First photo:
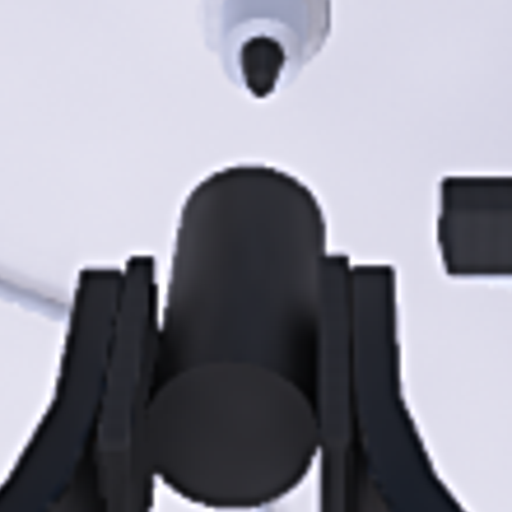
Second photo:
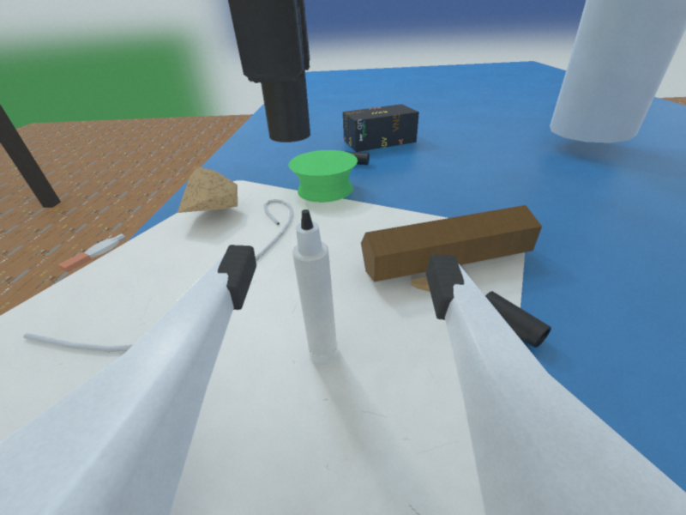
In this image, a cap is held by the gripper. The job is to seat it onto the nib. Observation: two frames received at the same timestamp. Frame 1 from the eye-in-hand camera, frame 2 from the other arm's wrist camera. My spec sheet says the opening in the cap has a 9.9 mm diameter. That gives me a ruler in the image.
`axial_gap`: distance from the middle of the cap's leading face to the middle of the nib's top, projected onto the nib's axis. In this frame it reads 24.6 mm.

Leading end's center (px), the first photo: (252, 229)
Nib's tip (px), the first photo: (260, 84)
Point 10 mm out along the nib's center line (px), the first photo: (257, 132)
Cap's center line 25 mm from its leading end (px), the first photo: (234, 398)
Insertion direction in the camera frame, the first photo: [-0.02, -0.40, 0.91]
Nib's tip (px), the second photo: (305, 211)
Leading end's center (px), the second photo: (290, 136)
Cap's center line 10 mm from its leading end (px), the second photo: (285, 98)
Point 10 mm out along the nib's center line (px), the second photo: (301, 183)
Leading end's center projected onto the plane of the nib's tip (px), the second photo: (300, 211)
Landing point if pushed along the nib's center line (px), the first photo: (260, 99)

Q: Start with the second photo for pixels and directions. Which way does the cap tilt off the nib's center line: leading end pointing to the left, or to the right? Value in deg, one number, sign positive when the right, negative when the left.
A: -1

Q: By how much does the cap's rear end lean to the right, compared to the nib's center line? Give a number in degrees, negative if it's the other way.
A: 1

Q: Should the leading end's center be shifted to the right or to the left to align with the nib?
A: Right

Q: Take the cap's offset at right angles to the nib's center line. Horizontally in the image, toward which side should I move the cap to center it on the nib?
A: The right.

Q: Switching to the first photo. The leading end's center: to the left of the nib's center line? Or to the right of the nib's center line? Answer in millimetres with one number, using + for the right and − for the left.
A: 0.1
